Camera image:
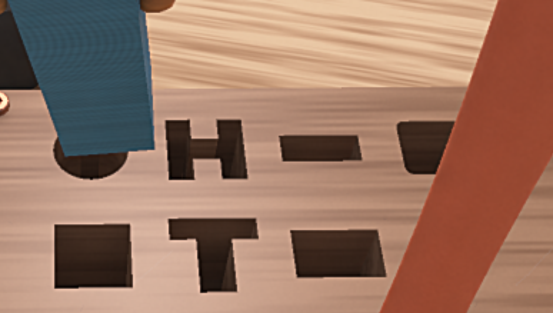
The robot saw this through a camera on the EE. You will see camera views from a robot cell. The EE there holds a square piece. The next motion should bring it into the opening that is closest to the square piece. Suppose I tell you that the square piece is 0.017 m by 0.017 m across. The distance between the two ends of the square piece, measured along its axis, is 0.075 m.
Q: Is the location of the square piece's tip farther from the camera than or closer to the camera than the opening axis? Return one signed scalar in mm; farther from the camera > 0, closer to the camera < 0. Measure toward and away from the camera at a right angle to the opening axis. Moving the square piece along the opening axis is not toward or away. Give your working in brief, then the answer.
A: Tip at [108, 112], opening at [92, 255]
Gap along the axis ≈ 45.1 mm
Pushed straight in, it lands at [104, 248]
Its miss has a component of 7.0 px farther from the camera
Scale that way ≈ 3.59 px/mm
Offset = 7.0 / 3.59 = 1.9 mm
=> +1.9
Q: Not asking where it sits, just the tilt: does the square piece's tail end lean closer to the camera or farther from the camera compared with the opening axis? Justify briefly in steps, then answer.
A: If it were straight, the square piece would be seen about 43° from end-on
It's seen about 24° from end-on
Its tail end leans 43 - 24 = 19° closer to the camera, so its tip points farther from the camera
=> Closer
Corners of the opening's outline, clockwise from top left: [54, 224], [130, 223], [133, 287], [53, 288]
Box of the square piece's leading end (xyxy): [68, 72, 150, 153]
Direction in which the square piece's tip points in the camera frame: [0.11, 0.18, 0.98]
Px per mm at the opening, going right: 4.4
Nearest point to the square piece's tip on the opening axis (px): [95, 119]
